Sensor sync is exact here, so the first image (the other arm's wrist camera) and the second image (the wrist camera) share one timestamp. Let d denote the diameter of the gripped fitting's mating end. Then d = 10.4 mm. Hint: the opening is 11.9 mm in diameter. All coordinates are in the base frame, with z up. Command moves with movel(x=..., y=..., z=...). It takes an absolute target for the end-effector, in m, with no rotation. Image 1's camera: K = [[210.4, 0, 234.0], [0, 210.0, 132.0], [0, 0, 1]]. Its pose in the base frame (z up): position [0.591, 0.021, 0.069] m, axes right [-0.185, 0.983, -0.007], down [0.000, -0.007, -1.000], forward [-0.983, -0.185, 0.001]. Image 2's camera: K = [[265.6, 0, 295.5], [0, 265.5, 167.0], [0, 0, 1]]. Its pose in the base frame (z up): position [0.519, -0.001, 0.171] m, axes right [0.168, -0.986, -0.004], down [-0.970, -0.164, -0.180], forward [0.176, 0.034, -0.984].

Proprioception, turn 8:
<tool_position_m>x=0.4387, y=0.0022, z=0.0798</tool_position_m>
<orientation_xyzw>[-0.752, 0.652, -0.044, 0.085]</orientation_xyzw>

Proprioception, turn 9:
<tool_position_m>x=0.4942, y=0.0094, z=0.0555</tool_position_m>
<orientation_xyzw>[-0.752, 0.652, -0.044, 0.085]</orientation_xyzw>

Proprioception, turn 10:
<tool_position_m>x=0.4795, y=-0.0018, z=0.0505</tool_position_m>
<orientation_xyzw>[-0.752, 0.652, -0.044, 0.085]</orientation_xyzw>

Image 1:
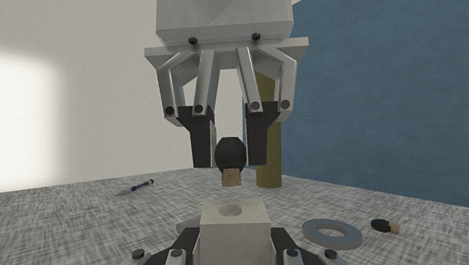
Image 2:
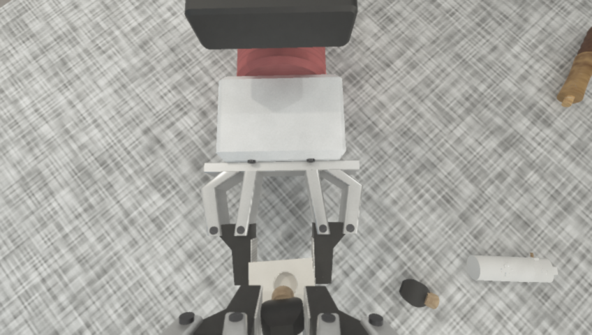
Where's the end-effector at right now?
x=0.4795, y=-0.0018, z=0.0505
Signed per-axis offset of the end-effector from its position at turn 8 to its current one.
x=0.0408, y=-0.0040, z=-0.0293
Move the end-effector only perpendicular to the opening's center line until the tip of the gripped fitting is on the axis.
movel(x=0.4837, y=-0.0014, z=0.0498)
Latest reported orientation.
[-0.752, 0.652, -0.044, 0.085]
